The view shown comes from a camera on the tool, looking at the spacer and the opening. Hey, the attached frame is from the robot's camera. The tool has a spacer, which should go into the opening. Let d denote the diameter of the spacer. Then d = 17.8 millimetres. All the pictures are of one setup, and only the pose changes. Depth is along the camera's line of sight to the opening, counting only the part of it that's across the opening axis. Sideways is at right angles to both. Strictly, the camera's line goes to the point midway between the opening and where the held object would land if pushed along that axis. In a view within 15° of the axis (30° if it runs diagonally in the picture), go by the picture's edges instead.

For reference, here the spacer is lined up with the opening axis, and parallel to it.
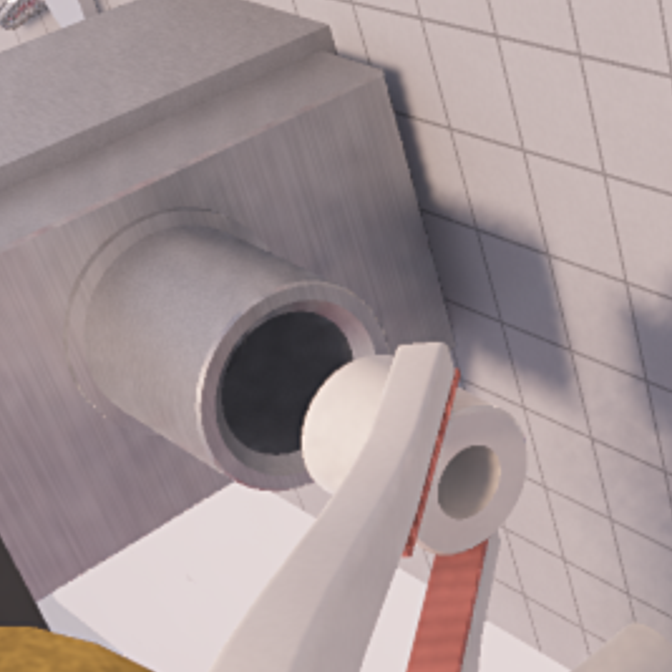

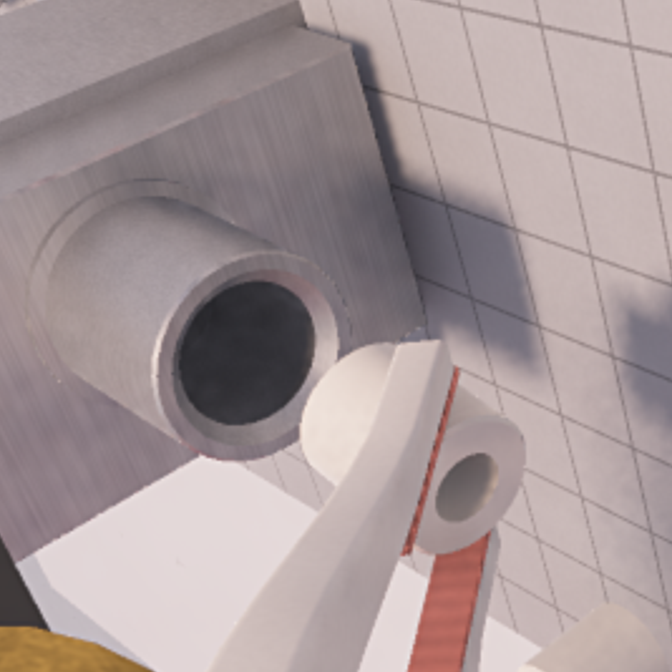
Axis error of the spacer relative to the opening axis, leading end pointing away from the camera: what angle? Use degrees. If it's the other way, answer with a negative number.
-6

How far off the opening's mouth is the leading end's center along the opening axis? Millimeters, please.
18.8 mm

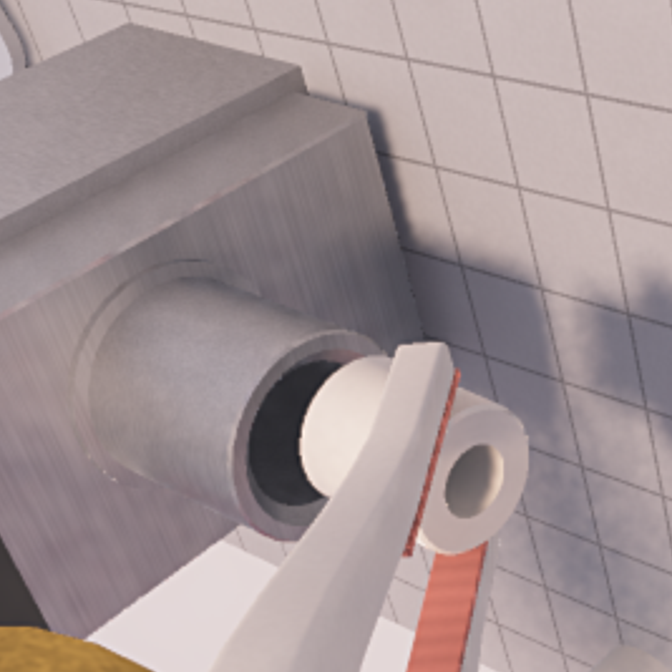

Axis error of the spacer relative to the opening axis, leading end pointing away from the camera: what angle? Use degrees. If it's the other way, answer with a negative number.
2

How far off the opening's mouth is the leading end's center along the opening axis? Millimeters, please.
9.3 mm

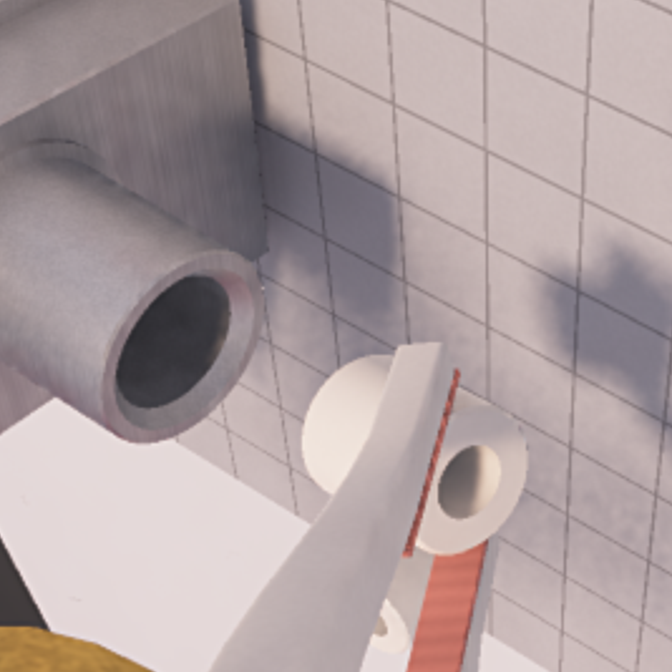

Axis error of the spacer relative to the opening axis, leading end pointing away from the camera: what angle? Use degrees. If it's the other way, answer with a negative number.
20

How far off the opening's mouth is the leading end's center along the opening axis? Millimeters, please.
29.2 mm

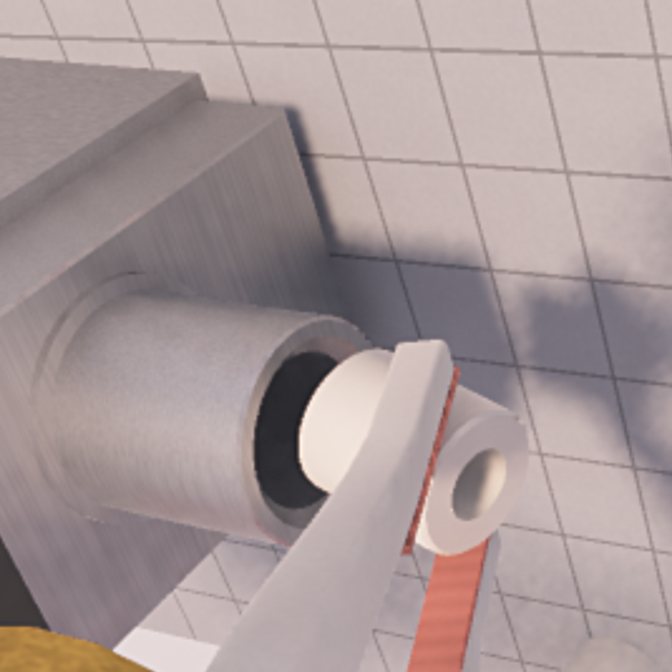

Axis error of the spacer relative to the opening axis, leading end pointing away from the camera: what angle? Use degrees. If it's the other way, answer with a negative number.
4

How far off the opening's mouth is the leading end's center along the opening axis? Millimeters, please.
4.2 mm

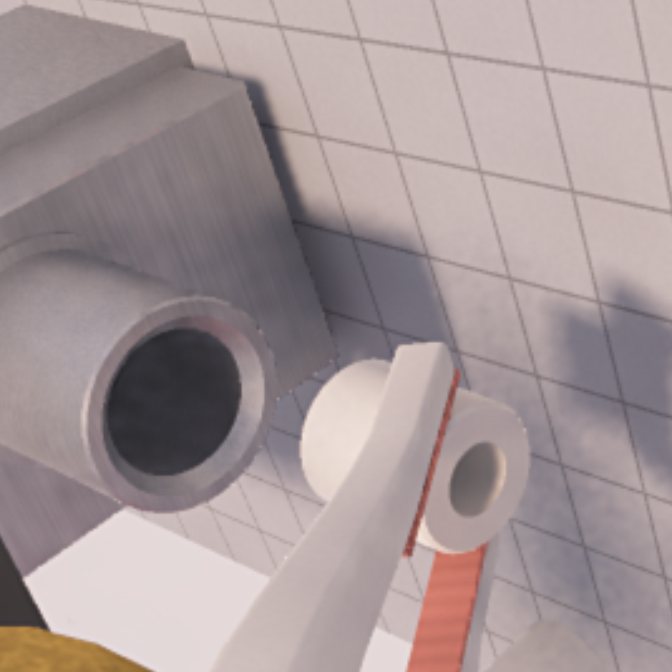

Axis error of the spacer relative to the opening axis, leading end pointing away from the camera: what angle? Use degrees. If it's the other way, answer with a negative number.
0

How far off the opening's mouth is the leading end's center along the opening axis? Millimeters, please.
22.9 mm

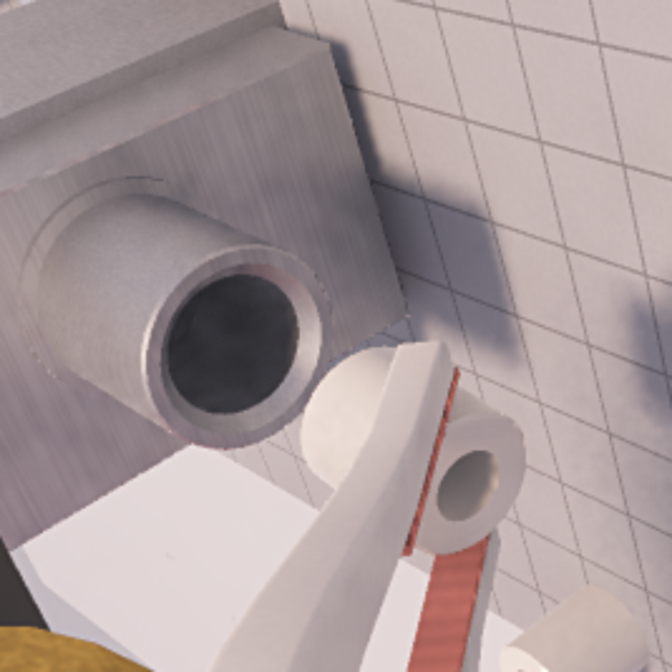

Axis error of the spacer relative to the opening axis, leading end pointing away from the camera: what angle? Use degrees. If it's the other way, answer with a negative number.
-3

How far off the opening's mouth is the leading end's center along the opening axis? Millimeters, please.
26.2 mm

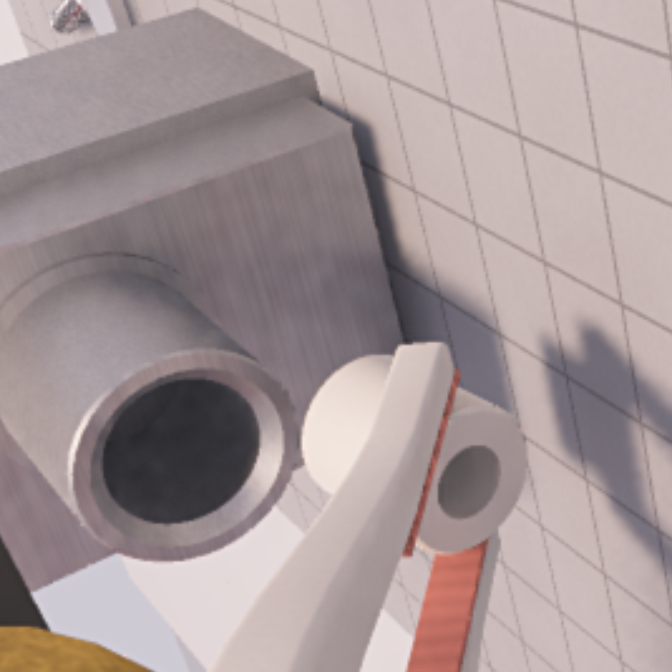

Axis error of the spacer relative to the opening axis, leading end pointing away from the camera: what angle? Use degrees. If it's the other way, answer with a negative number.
-3

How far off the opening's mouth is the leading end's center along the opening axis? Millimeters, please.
9.9 mm
